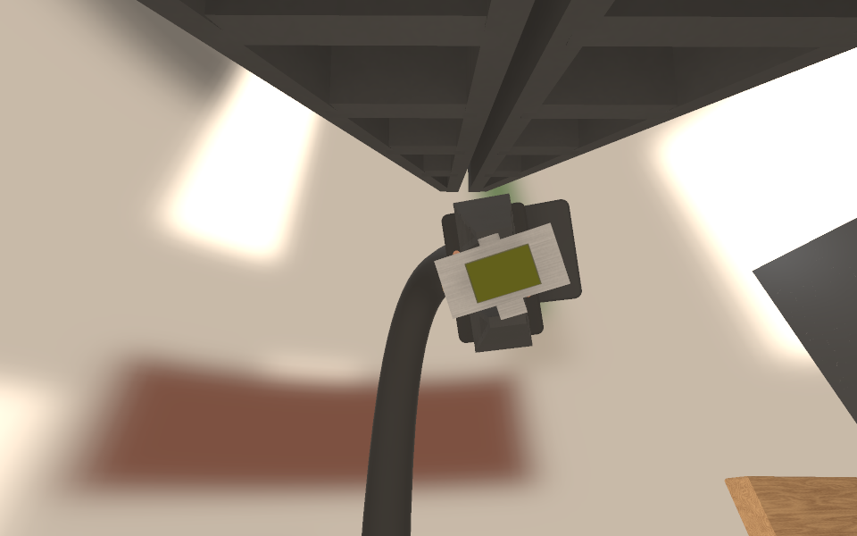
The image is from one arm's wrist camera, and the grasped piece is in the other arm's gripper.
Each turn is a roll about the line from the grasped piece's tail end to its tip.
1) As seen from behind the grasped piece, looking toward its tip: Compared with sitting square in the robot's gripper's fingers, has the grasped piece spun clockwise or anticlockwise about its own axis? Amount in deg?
Clockwise, 9°
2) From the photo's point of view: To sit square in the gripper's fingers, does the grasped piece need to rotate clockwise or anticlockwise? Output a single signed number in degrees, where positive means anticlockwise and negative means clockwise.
-9
